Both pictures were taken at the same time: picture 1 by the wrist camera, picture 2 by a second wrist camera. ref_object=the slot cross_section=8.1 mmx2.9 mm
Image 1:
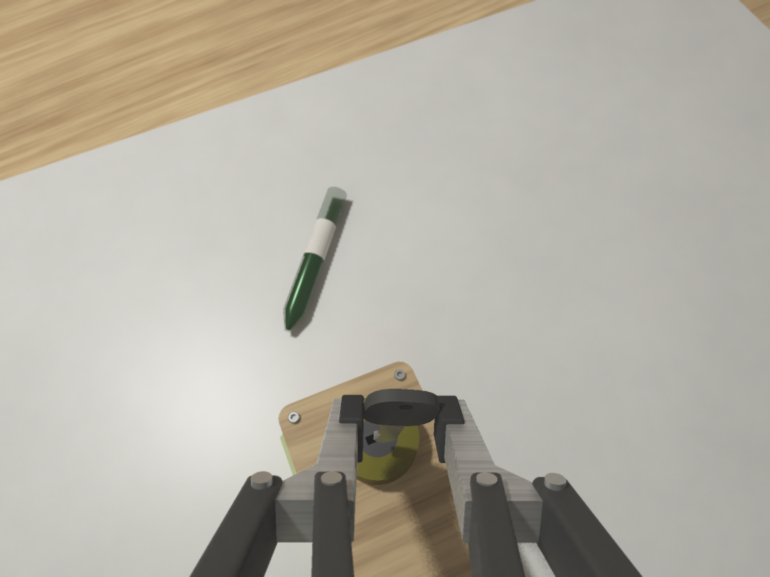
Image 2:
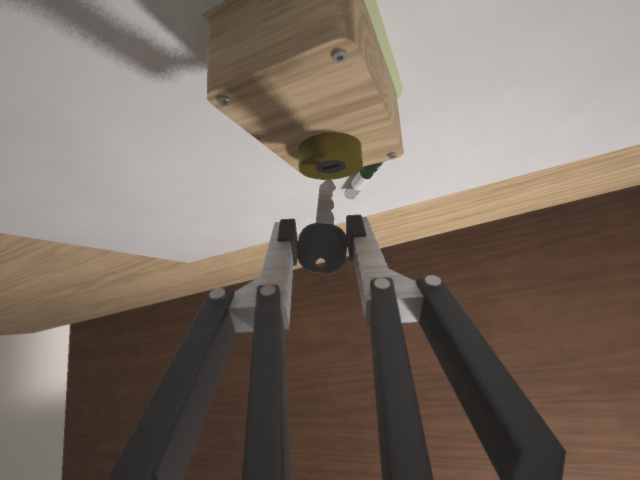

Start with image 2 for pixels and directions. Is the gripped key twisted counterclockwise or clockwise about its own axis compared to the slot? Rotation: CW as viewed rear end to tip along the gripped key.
clockwise
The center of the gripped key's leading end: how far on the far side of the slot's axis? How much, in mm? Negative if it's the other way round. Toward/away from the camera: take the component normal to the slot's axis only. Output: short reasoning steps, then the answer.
Image 2: tip at (329, 180), slot at (330, 167)
Image 1: tip at (381, 438), slot at (377, 436)
Let g be the gap along the axis, d the offset away from image 2's camera, and s the offset to the right in image 2
s ≈ -1.1 mm
In image 2 it looks 5.7 mm out along the axis: 0.91 g + 0.42 d = 5.7
In image 1 it looks -0.5 mm out along the axis: 0.24 g + 0.97 d - 0.1 s = -0.5
Solving: g = 7.4 mm, d = -2.5 mm
Answer: -2.5
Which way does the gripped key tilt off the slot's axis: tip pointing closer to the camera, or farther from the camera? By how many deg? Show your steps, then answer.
Tip at (329, 180)
30 mm back along its center line: (322, 249)
If it were straight, that would be at (334, 248)
The difference has a component of 0.7 px farther from the camera
At about 0.47 px/mm, that's 0.7 / 0.47 = 1.5 mm
Its rear end leans asin(1.5 / 30) = 3° that way, so its tip points closer to the camera
Answer: 3° closer
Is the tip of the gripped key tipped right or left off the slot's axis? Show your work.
Tip at (329, 180)
30 mm back along its center line: (322, 249)
If it were straight, that would be at (334, 248)
The difference has a component of 11.9 px left
At about 2.41 px/mm, that's 11.9 / 2.41 = 4.9 mm
Its rear end leans asin(4.9 / 30) = 9° that way, so its tip points right
Answer: right
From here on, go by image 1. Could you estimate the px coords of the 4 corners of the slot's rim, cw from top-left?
(364, 437), (386, 428), (390, 436), (368, 445)
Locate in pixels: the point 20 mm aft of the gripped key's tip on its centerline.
(393, 419)
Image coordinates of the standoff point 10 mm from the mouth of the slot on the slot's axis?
(378, 429)
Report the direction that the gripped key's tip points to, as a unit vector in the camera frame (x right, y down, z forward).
[-0.19, 0.51, 0.84]
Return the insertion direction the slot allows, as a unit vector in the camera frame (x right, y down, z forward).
[-0.03, 0.47, 0.88]
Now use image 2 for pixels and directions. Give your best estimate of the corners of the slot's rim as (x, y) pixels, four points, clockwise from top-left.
(321, 167), (338, 163), (340, 166), (323, 170)
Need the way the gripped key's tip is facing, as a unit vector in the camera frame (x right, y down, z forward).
[0.10, -0.98, 0.17]
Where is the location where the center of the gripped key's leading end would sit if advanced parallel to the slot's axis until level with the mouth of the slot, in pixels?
(328, 164)
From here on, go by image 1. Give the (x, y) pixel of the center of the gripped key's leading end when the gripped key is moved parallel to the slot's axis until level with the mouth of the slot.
(380, 443)
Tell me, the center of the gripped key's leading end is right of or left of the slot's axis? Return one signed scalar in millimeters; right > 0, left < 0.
1.2
